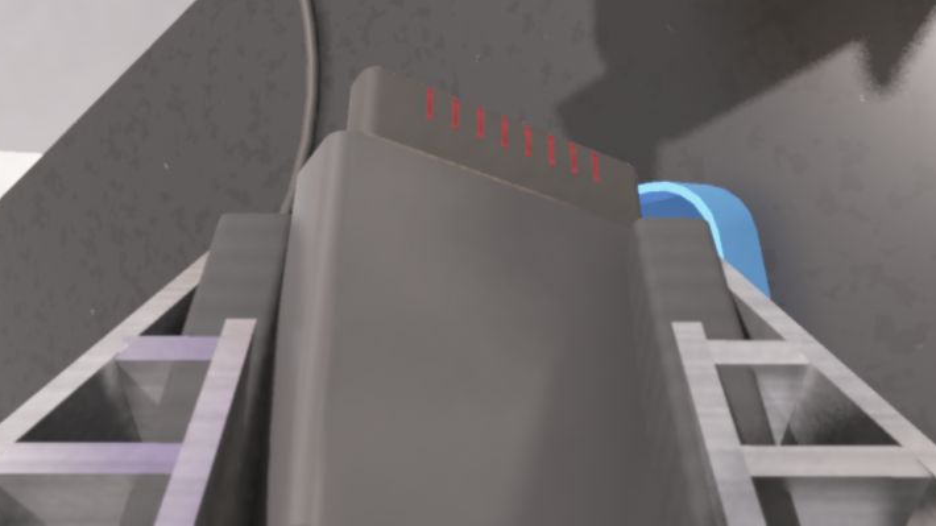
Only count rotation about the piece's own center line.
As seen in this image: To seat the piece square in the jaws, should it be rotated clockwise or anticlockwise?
anticlockwise
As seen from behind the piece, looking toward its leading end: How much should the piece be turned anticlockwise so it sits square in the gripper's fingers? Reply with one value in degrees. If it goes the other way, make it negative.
+30
